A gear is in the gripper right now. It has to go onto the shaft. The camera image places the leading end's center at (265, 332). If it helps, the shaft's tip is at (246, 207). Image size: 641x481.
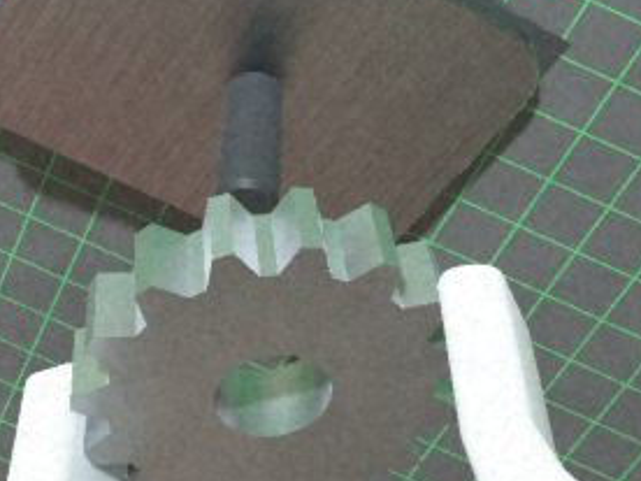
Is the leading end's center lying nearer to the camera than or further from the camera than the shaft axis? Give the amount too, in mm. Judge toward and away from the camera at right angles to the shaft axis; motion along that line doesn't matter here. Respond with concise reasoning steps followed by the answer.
Leading end at (265, 332), shaft at (246, 207)
Gap along the axis ≈ 33.0 mm
Pushed straight on, it lands at (275, 136)
Its miss has a component of 72.9 px nearer to the camera
Scale that way ≈ 5.07 px/mm
Offset = 72.9 / 5.07 = 14.4 mm
=> Nearer, 14.4 mm
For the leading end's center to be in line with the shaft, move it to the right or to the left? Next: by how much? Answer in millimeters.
Left, 3.6 mm
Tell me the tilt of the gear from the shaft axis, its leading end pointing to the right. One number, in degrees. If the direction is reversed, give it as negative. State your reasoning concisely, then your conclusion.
Leading end at (265, 332)
10 mm back along its center line: (274, 408)
If it were straight, that would be at (262, 410)
The difference has a component of 12.4 px to the right
At about 9.14 px/mm, that's 12.4 / 9.14 = 1.4 mm
Its back end leans asin(1.4 / 10) = 8° that way, so its leading end points to the left
=> -8
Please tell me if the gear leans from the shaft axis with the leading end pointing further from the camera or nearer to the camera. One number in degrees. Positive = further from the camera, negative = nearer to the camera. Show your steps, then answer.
If it were straight, the gear would be seen about 52° from end-on
It's seen about 50° from end-on
Its back end leans 52 - 50 = 2° nearer to the camera, so its leading end points further from the camera
=> 2
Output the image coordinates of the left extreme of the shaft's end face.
(220, 205)
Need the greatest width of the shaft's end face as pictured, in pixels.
53 px
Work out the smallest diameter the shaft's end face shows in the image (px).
39 px
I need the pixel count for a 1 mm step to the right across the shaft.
6.6
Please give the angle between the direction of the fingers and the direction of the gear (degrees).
10°
